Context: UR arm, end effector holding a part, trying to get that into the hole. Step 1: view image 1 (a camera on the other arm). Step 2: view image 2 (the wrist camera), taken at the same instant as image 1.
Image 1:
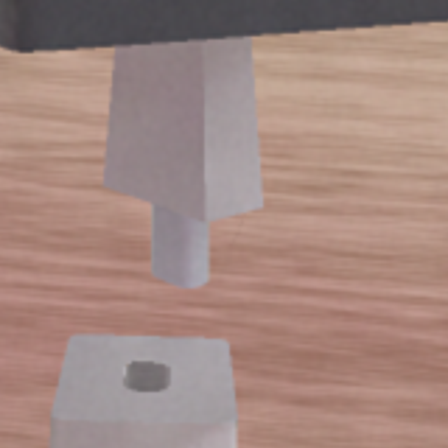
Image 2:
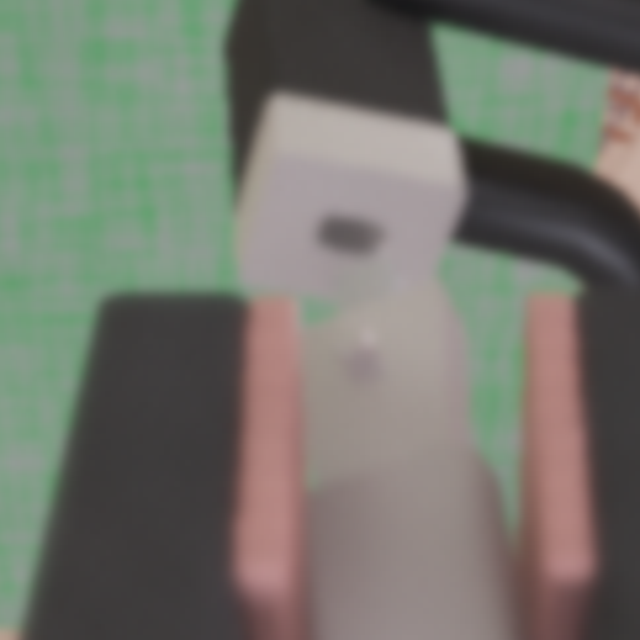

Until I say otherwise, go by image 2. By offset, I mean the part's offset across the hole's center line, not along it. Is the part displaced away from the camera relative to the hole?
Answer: No
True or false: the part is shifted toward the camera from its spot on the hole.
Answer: True
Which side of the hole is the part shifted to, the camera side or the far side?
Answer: The camera side, 1.4 mm.
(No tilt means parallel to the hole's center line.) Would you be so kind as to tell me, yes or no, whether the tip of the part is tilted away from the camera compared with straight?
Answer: No
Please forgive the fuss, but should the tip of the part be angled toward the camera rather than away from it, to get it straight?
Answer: No
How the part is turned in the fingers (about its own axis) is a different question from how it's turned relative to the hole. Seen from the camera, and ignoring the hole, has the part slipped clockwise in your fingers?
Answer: No
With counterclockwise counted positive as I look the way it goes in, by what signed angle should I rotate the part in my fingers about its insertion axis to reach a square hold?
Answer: -21°
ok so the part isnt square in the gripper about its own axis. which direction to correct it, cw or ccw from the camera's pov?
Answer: cw
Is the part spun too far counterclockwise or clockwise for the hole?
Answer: Counterclockwise
